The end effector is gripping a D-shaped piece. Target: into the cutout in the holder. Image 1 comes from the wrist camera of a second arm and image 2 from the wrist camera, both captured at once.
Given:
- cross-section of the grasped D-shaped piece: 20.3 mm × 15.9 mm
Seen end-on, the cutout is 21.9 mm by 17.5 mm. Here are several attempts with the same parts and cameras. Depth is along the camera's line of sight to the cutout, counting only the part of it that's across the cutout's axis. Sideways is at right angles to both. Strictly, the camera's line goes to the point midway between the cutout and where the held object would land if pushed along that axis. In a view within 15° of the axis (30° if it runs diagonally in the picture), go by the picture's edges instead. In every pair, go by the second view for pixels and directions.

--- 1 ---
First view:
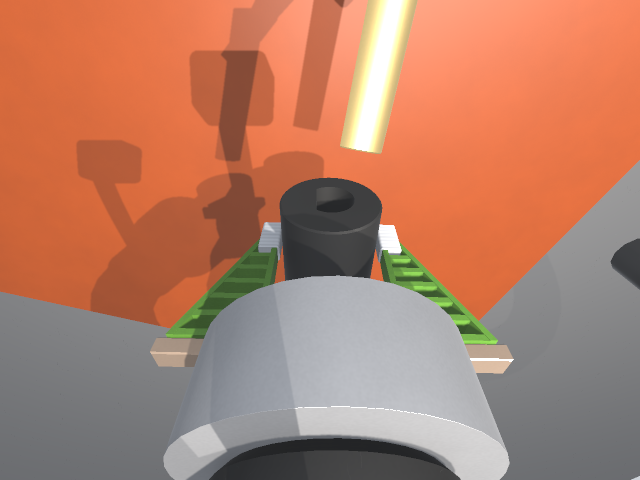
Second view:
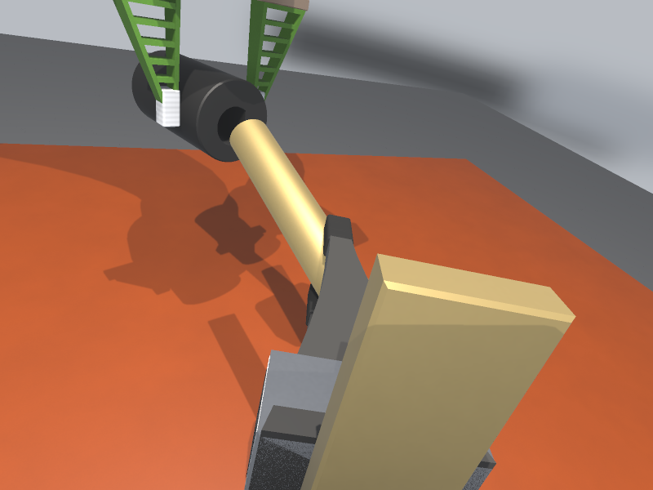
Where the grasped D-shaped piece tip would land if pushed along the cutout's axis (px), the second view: [221, 121]

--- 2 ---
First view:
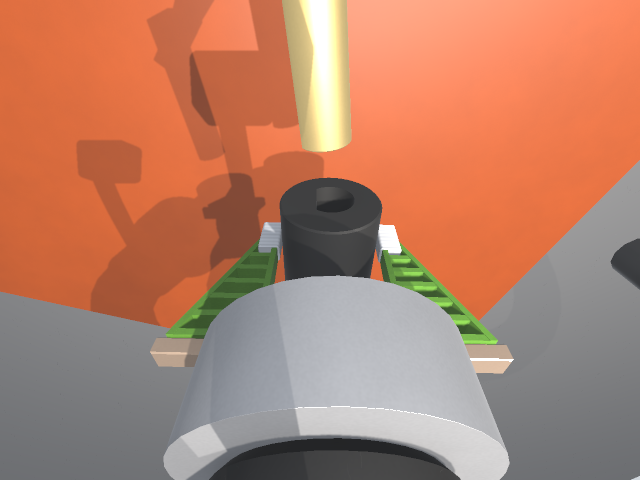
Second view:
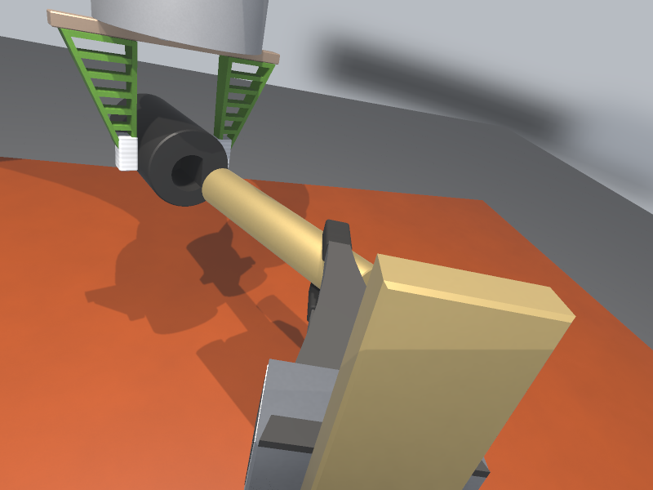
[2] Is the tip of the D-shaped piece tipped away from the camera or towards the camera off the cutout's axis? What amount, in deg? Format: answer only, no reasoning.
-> Towards, 5°
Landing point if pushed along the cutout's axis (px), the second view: [197, 166]

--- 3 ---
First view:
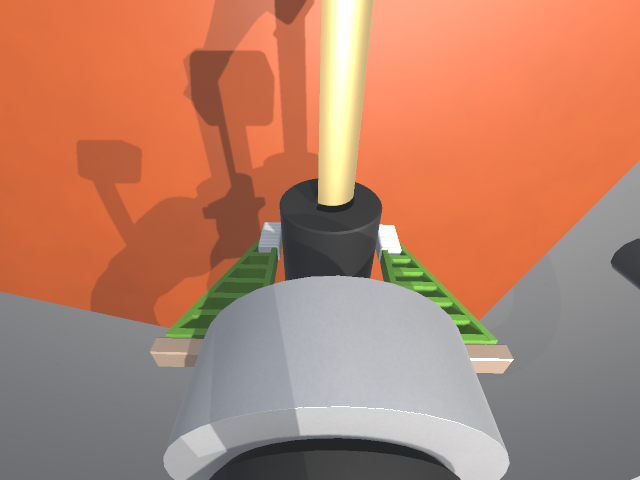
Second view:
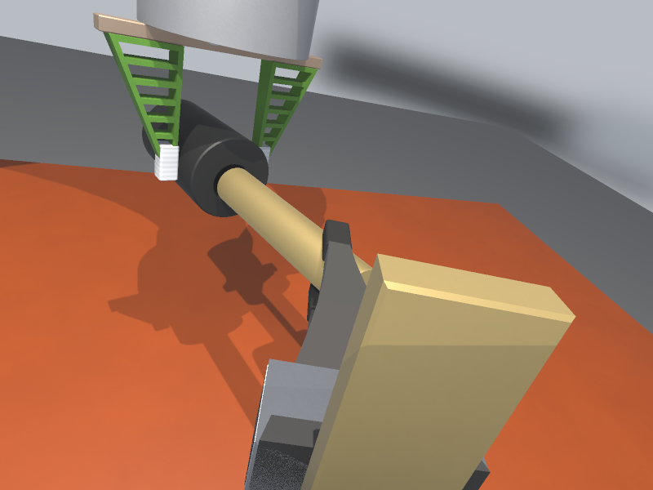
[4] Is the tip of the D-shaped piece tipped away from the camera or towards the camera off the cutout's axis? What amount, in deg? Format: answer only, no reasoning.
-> 0°
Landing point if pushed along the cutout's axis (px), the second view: [232, 183]

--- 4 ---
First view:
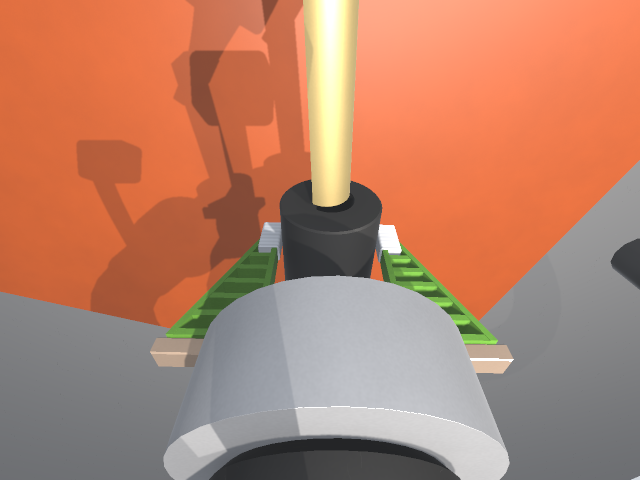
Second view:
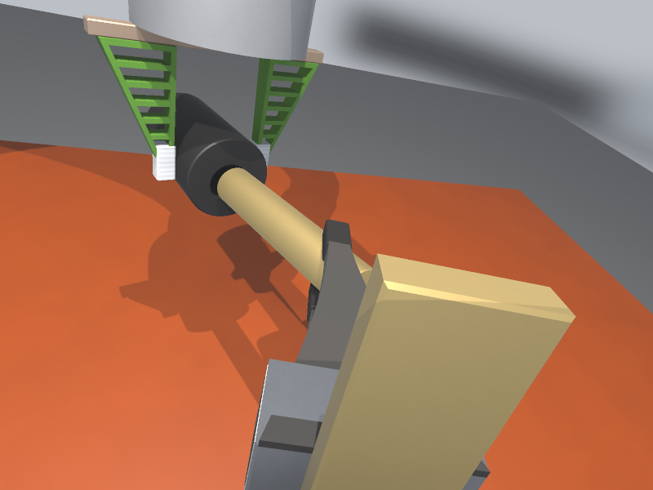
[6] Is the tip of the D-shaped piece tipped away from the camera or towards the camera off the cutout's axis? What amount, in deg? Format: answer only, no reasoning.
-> Away, 1°
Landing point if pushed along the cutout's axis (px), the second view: [232, 183]

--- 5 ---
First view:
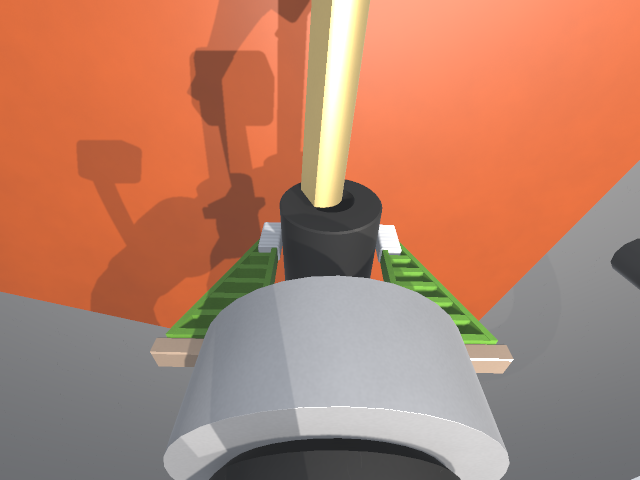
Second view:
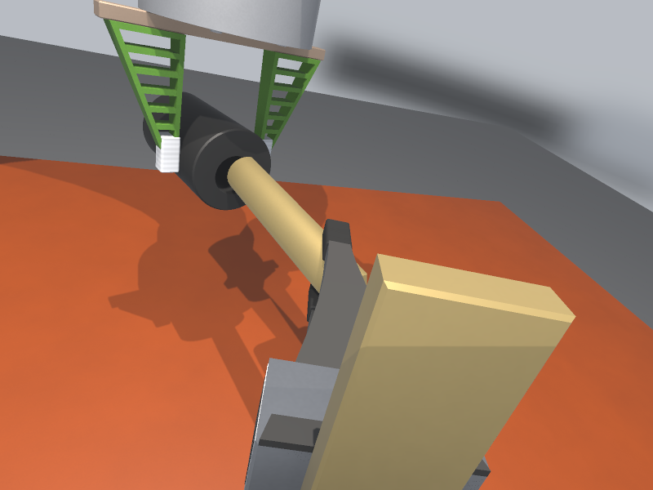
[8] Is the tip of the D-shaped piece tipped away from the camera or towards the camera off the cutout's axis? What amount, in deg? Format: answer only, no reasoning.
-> Away, 1°
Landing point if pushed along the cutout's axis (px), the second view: [243, 172]
